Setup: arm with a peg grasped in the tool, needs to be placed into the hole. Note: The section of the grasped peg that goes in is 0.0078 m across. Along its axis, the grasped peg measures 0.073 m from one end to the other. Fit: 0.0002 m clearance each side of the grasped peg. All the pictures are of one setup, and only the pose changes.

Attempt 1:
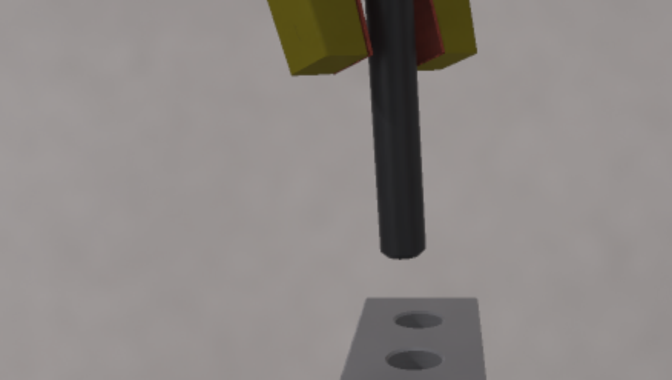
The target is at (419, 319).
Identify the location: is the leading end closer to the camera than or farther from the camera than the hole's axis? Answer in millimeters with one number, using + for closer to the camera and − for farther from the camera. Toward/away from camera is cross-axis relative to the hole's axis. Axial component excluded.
0.9
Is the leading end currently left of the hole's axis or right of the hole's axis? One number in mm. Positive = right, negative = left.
-2.6
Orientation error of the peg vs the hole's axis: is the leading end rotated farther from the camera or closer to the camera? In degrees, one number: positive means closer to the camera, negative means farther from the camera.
-4
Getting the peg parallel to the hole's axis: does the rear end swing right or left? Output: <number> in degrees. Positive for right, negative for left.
3
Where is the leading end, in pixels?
(403, 253)
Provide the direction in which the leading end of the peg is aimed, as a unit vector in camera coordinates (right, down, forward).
[0.04, 0.98, 0.20]

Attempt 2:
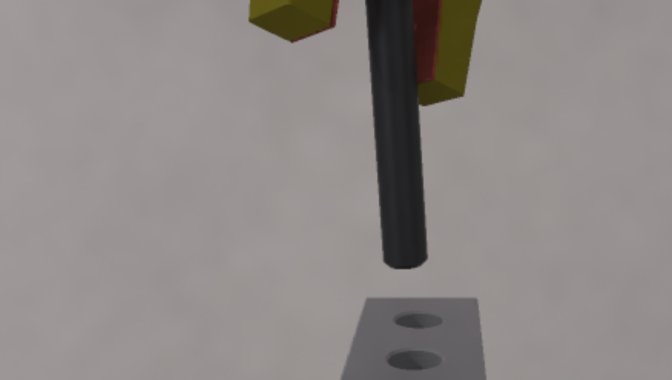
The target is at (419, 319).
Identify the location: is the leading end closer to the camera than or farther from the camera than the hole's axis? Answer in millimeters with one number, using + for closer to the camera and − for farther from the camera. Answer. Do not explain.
-2.3
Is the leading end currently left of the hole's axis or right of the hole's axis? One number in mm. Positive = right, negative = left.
-2.3
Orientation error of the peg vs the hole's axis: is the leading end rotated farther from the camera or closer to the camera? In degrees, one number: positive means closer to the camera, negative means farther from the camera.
-3
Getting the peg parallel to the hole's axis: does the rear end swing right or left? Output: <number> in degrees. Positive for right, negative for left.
3
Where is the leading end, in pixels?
(405, 263)
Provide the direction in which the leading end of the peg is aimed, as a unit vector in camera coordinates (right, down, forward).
[0.05, 0.98, 0.18]

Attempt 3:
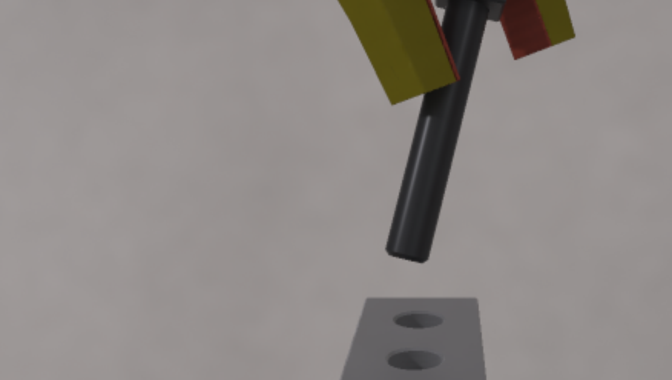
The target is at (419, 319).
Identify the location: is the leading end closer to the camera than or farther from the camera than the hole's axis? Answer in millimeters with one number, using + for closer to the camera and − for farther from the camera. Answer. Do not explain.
-2.6
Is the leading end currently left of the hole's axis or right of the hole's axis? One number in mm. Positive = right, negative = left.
-2.3
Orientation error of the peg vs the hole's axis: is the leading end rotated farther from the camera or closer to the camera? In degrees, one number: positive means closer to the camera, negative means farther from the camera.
14
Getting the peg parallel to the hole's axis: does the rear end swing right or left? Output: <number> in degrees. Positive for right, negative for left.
-14
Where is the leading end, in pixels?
(405, 259)
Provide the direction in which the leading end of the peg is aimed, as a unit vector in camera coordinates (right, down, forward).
[-0.24, 0.96, -0.13]

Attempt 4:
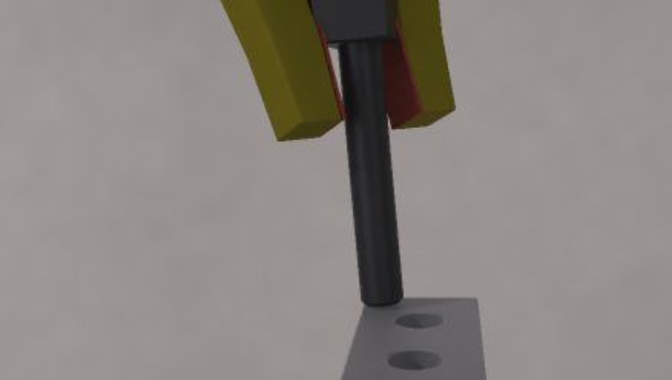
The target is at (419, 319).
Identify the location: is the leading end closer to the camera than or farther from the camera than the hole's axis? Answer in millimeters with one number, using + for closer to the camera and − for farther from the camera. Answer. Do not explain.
-7.7
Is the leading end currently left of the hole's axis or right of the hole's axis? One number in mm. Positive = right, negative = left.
-6.4
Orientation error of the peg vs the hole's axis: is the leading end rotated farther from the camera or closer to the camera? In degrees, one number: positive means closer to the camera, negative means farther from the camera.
5
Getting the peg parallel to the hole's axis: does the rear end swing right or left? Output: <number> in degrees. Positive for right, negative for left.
5
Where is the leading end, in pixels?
(382, 303)
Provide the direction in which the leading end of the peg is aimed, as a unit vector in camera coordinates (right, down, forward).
[0.09, 1.00, 0.04]

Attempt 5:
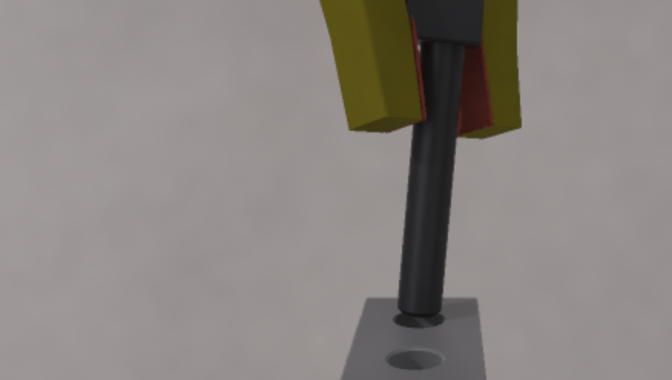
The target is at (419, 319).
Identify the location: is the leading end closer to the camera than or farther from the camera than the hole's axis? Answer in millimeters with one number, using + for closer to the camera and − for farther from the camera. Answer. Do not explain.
-1.6
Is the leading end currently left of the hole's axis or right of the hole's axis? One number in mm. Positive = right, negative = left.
-0.1
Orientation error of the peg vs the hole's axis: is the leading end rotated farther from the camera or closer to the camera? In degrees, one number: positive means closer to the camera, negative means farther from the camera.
5
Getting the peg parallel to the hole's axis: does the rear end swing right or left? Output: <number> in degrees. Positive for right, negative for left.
-5
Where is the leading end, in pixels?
(418, 313)
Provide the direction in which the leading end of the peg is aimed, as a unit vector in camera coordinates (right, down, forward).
[-0.09, 1.00, 0.04]

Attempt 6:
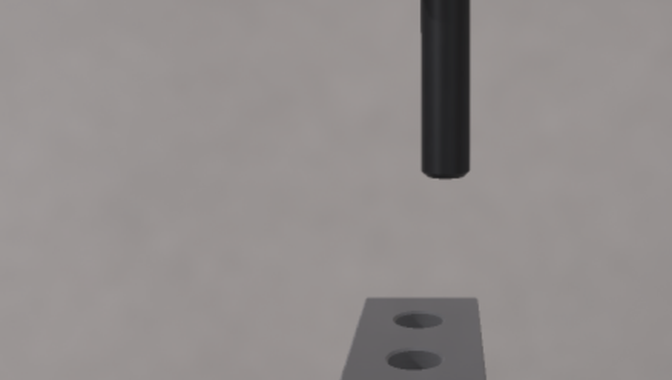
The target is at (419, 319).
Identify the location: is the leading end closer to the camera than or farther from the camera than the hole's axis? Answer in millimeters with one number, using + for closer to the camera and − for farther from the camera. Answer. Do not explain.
7.2
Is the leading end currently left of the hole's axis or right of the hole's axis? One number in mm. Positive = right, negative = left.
4.5
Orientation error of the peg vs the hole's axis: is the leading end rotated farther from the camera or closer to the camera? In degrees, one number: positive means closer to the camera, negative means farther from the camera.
0
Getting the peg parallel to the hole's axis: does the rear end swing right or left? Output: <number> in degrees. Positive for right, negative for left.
0
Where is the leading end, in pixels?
(445, 175)
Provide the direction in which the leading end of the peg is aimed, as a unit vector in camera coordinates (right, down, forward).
[0.00, 0.99, 0.12]

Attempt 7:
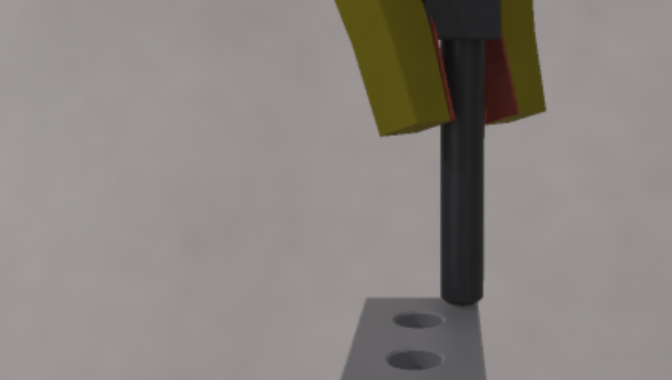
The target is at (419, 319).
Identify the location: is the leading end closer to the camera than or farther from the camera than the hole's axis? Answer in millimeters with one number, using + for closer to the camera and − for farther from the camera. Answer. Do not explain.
-7.3
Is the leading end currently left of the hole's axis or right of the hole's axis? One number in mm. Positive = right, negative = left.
7.6
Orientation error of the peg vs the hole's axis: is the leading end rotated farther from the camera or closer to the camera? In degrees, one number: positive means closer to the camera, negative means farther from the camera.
0
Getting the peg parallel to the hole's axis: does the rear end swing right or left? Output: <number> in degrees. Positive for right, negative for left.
0
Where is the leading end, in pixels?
(462, 300)
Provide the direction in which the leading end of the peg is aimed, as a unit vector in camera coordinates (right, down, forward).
[0.00, 0.99, 0.13]
